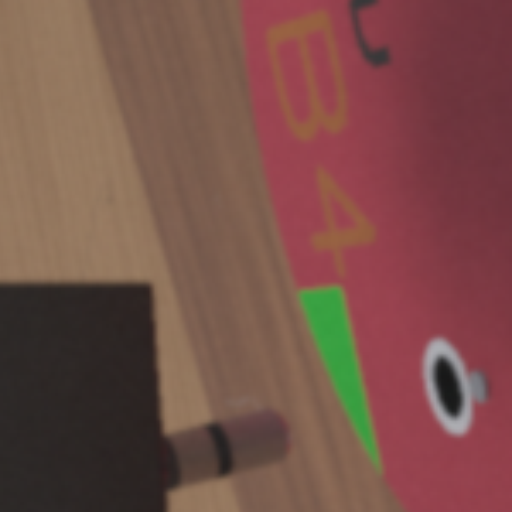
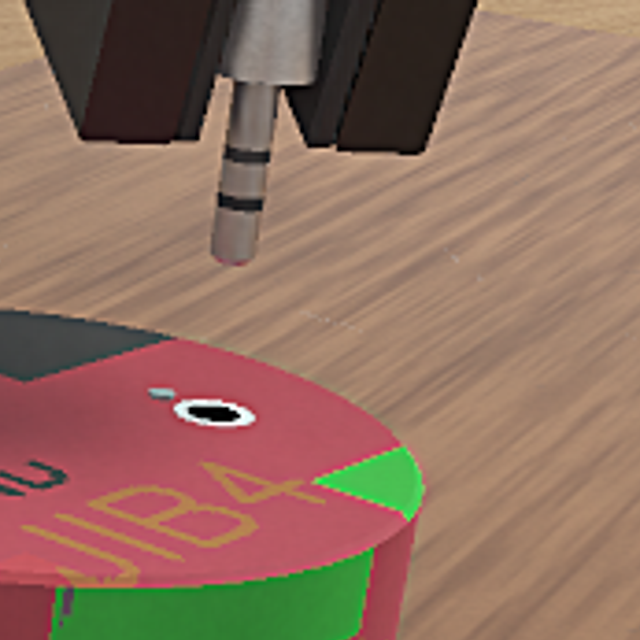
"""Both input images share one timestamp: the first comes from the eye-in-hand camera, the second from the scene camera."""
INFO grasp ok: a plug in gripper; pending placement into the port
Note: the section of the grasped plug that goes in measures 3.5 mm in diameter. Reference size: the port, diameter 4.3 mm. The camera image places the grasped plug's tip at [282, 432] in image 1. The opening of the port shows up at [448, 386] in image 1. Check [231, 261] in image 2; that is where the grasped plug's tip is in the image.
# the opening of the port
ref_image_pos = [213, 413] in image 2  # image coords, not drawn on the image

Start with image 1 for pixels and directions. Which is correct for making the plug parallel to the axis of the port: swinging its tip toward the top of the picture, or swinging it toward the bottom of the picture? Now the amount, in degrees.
0 deg
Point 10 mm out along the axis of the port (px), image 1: [305, 423]
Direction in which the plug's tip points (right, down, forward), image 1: [0.93, -0.24, 0.27]
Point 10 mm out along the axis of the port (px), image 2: [232, 286]
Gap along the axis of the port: 11.8 mm
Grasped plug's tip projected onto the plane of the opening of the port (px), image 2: [209, 411]
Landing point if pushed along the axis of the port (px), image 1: [452, 389]
